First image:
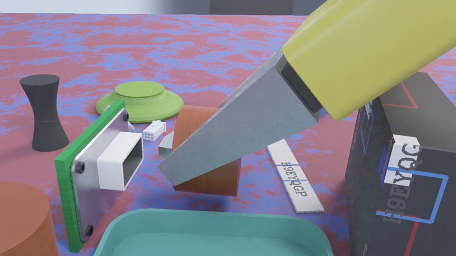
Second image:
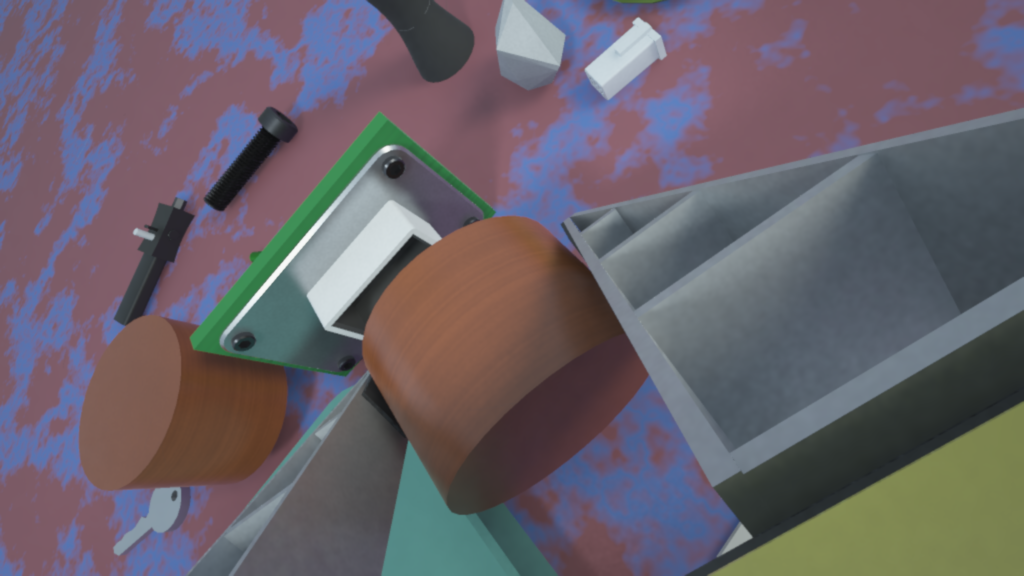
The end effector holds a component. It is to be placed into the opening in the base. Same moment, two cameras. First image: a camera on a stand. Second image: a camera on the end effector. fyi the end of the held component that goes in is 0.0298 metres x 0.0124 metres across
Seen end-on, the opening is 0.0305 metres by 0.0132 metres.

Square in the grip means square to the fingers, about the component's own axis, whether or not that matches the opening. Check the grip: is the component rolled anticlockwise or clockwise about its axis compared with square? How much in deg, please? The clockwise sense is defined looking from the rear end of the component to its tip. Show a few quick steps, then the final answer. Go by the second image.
Across its tip, its midline runs from (422,297) to (461,256)
Square in the fingers, that would run from (422,297) to (461,256)
So it's rolled about 0°
=> 0°

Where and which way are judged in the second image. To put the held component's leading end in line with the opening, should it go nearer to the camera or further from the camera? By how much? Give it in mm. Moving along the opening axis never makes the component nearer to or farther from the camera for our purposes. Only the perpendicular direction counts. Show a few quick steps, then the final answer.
The second image: tip at (441,277), opening at (391,289)
The first image: tip at (161,145), opening at (133,160)
Let g be the gap along the axis, d the offset away from the second image's camera, and s the offset to the right in the second image
s ≈ 12.1 mm
In the second image it looks 4.3 mm out along the axis: 0.77 g + 0.64 d - 0.04 s = 4.3
In the first image it looks -10.1 mm across the axis (down is positive): 0.98 d - 0.21 s = -10.1
Solving: g = 12.6 mm, d = -7.7 mm
=> 7.7 mm further

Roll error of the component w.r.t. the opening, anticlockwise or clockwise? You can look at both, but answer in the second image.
Clockwise

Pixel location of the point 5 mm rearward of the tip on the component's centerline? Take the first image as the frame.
(169,146)

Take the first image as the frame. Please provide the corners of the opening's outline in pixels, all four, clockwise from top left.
(141,138), (142,157), (124,185), (123,164)

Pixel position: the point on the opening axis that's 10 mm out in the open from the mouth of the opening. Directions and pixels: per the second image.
(408,313)

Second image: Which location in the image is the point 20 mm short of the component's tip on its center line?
(486,333)

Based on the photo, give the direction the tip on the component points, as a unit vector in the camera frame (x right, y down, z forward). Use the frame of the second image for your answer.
[-0.56, -0.64, 0.52]

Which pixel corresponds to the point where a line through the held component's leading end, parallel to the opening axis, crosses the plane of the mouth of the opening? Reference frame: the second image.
(417,246)

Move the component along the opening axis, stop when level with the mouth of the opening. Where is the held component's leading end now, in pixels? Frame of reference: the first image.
(140,144)
